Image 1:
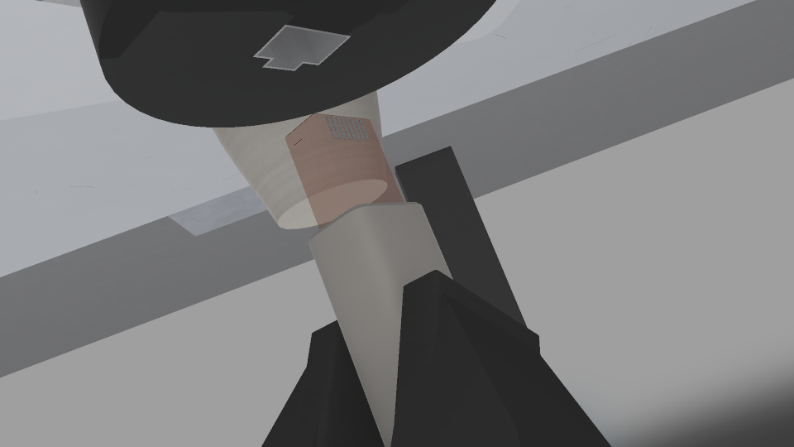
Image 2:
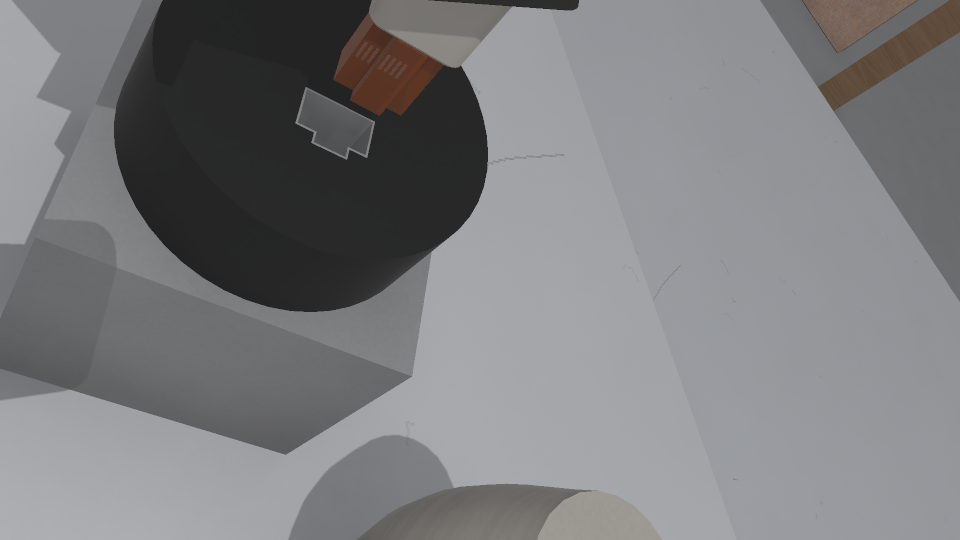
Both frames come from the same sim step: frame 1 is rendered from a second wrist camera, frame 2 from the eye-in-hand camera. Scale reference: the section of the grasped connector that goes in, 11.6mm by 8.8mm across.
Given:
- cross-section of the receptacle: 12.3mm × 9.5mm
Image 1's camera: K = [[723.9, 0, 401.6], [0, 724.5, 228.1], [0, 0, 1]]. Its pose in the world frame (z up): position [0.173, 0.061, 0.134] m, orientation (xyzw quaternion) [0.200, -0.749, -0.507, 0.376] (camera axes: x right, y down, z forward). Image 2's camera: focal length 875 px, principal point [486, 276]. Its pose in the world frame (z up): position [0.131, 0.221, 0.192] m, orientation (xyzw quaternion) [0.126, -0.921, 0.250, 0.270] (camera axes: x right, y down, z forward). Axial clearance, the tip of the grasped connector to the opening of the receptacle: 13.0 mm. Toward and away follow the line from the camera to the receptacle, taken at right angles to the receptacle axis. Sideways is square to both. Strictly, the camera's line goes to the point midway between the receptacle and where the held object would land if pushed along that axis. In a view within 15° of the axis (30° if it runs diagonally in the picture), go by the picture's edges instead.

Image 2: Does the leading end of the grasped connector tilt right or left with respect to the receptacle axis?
Right
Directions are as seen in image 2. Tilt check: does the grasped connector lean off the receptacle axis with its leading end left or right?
Right
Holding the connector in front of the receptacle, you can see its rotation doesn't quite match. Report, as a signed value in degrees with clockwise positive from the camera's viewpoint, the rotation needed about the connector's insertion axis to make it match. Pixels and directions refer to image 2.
-2 degrees
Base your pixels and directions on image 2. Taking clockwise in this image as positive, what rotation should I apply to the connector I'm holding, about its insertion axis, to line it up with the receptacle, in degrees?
-2°
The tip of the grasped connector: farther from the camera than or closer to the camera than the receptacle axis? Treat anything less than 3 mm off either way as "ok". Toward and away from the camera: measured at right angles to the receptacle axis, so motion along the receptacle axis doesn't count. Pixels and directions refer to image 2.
ok
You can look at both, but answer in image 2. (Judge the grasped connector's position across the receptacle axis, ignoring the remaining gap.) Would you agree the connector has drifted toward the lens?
Yes
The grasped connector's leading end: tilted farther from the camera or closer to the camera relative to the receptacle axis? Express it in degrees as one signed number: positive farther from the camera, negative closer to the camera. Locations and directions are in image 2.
-1
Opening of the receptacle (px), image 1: [303, 46]
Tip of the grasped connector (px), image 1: [327, 127]
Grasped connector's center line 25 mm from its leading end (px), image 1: [390, 285]
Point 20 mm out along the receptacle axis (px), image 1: [349, 167]
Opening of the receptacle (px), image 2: [336, 122]
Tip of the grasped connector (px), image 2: [370, 83]
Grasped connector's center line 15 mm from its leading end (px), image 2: [418, 22]
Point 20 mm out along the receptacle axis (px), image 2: [394, 52]
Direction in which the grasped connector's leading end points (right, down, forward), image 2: [-0.55, 0.43, 0.72]
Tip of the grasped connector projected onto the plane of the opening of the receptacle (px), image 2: [334, 127]
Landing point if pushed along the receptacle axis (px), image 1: [298, 50]
